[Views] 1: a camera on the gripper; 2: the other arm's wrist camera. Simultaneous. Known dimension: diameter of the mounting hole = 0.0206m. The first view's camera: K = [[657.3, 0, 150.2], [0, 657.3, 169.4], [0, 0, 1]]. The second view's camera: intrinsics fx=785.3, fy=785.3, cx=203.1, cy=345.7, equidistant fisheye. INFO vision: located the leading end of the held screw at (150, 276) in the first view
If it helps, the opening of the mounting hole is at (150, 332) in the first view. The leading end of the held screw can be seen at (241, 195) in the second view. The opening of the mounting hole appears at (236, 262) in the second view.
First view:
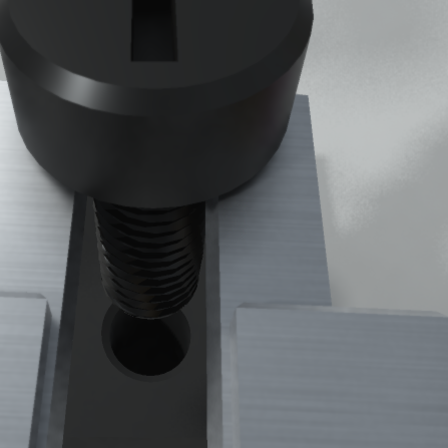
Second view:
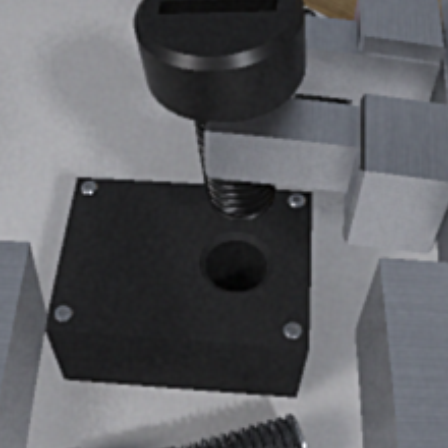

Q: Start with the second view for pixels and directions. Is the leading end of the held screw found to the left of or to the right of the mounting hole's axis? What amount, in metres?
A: right, 0.0005 m
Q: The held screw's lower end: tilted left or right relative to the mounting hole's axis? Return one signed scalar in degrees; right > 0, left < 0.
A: 6
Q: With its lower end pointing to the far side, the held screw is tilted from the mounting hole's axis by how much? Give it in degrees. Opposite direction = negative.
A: 1
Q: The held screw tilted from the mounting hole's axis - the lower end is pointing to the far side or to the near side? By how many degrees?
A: far side, 1°
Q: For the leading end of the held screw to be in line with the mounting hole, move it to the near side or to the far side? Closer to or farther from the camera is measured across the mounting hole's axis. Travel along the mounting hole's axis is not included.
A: far side
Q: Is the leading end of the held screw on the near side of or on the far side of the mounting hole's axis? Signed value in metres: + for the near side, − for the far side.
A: 0.0010
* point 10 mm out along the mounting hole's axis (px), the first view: (151, 318)
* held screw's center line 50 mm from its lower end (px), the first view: (152, 104)
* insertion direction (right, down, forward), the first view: [-0.03, 0.53, 0.85]
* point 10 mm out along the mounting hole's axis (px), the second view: (237, 245)
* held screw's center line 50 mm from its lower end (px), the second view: (226, 70)
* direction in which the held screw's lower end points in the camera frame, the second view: [0.11, 0.44, 0.89]
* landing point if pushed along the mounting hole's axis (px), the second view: (237, 265)
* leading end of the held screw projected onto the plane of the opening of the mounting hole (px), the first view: (146, 334)
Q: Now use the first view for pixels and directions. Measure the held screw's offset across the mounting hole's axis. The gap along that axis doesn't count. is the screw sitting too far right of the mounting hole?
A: no
